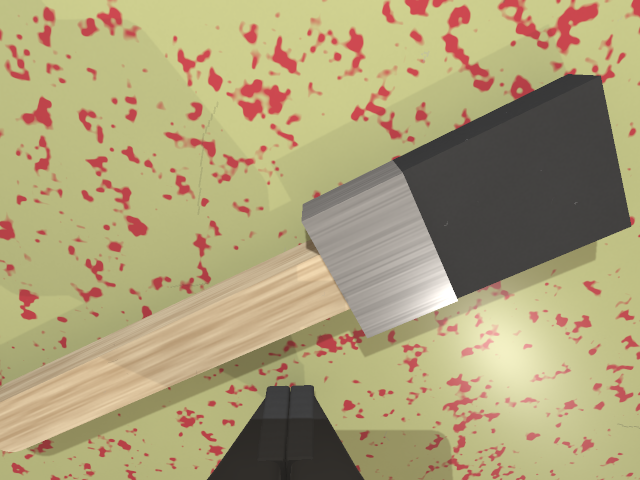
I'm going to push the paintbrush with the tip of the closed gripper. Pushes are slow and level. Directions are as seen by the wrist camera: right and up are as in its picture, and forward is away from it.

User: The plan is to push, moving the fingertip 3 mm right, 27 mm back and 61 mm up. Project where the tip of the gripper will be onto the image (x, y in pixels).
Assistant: [294, 202]

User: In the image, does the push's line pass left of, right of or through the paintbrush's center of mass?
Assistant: Left of it

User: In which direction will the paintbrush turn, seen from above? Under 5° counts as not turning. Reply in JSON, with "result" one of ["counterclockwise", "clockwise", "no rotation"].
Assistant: {"result": "clockwise"}
